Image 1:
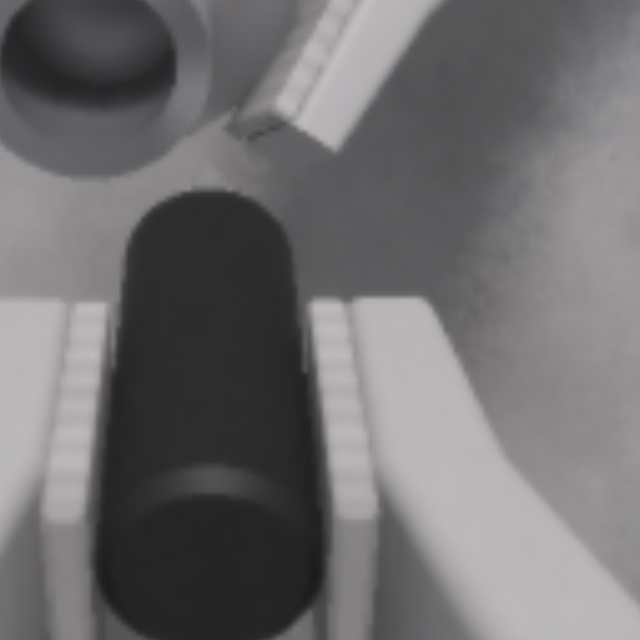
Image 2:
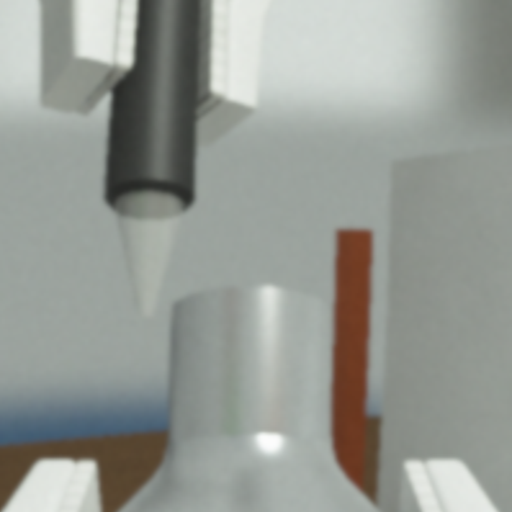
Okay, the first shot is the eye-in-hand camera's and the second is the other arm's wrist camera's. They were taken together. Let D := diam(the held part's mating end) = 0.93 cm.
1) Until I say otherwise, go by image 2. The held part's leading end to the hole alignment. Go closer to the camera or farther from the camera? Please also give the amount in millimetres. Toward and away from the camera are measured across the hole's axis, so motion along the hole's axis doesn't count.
closer, 3.8 mm
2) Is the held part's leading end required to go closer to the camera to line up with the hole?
yes
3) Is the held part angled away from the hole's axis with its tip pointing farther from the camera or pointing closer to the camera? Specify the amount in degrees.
0°
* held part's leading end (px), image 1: [208, 177]
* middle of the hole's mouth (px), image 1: [87, 65]
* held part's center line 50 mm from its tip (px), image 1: [209, 520]
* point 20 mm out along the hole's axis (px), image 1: [68, 155]
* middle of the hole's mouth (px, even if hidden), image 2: [249, 311]
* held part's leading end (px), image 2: [145, 318]
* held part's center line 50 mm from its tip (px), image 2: [158, 12]
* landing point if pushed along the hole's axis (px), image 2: [145, 319]
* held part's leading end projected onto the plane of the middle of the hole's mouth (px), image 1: [208, 176]
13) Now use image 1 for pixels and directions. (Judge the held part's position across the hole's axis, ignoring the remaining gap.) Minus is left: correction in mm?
-10.7 mm
